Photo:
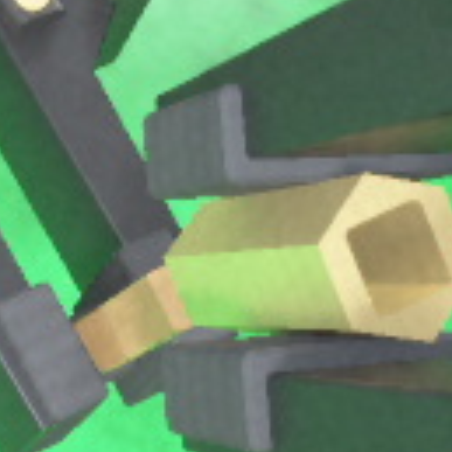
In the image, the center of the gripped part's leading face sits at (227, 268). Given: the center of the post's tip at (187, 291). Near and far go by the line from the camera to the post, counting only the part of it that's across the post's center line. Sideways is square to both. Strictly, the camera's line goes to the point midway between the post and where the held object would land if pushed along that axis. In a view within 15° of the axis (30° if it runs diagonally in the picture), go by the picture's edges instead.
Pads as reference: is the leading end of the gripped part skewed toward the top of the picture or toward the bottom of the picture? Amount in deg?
0 degrees
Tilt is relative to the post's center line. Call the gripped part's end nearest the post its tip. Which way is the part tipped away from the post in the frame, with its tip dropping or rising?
rising
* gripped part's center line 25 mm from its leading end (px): (396, 257)
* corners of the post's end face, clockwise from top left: (145, 274), (198, 250), (229, 308), (176, 333)
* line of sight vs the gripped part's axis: 28 degrees
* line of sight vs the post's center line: 29 degrees
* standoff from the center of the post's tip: 8.8 mm
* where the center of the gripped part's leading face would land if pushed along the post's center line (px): (186, 292)
